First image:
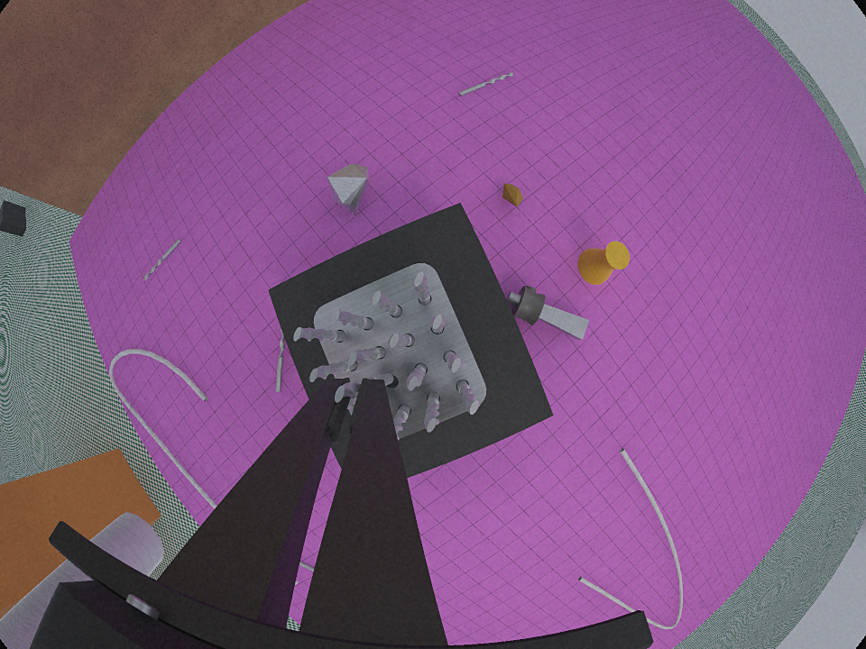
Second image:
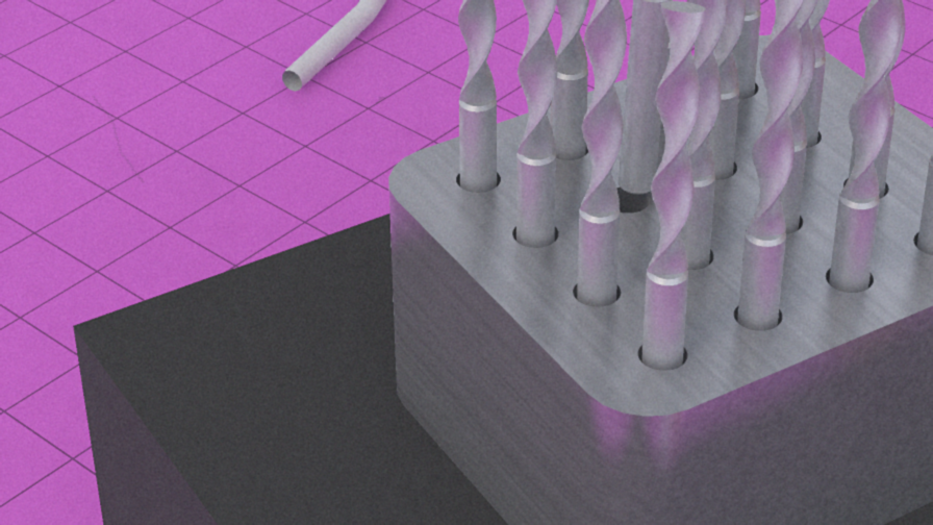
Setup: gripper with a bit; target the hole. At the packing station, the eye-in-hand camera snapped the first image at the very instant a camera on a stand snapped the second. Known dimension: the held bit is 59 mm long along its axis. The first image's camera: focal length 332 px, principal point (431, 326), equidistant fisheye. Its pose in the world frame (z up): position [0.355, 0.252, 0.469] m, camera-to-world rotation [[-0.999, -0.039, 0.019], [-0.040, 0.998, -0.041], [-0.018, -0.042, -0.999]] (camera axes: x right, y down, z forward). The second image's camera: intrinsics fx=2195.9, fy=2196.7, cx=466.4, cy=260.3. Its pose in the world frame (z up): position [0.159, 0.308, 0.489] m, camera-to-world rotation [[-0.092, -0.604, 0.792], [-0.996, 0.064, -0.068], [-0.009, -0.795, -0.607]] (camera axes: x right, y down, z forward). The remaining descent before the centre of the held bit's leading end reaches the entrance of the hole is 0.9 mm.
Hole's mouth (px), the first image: (391, 381)
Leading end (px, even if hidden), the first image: (388, 378)
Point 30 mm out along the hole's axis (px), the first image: (379, 392)
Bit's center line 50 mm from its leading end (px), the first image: (351, 390)
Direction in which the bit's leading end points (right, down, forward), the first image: [0.07, 0.09, 0.99]
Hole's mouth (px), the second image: (627, 199)
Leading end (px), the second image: (636, 186)
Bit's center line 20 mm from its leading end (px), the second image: (649, 41)
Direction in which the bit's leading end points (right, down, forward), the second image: [-0.03, 0.83, 0.56]
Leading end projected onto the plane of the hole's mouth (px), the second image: (636, 192)
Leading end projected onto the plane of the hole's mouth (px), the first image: (388, 378)
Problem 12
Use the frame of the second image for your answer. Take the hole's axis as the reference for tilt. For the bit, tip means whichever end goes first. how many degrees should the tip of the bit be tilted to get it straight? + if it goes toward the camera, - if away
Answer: -4°
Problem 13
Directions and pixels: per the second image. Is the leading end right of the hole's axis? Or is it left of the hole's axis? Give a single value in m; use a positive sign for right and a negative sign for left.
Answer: 0.0011
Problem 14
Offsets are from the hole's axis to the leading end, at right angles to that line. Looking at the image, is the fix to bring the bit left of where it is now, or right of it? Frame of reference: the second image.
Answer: The fix is to bring it left.
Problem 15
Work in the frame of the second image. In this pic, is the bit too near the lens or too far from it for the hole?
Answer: Too far
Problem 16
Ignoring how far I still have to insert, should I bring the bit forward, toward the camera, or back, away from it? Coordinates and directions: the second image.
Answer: I should bring it forward.
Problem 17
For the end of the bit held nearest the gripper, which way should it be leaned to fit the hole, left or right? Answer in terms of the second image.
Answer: left
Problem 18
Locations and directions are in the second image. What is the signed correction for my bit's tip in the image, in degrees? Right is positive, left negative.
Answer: 2°
